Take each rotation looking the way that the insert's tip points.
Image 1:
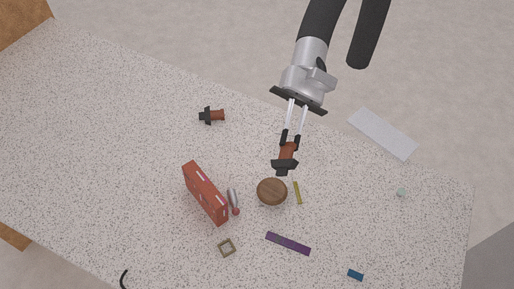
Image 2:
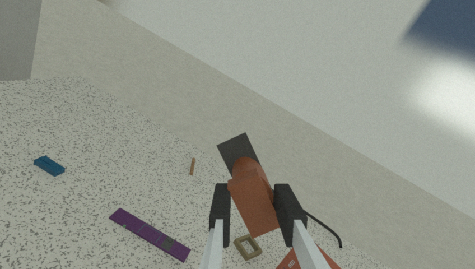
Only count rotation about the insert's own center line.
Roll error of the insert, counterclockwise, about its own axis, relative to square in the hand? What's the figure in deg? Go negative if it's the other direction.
26
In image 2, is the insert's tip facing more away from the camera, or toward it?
away
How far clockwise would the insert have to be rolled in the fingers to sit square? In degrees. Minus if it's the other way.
26
